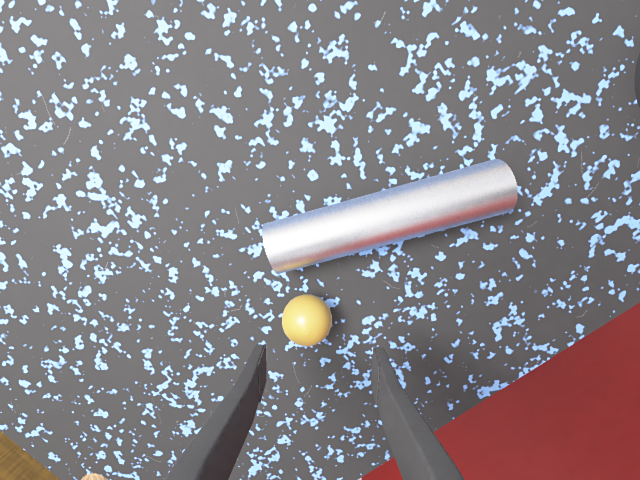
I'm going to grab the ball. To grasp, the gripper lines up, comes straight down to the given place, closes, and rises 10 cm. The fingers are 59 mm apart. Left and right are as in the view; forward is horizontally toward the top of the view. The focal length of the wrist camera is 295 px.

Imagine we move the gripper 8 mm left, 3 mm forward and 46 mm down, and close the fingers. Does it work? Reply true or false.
true

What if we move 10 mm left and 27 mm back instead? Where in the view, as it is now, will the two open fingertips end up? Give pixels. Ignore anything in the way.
(251, 403) and (353, 406)

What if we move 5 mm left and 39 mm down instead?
(270, 327) and (356, 329)

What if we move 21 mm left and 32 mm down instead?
(244, 332) and (333, 335)

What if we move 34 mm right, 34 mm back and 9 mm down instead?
(325, 402) and (422, 405)
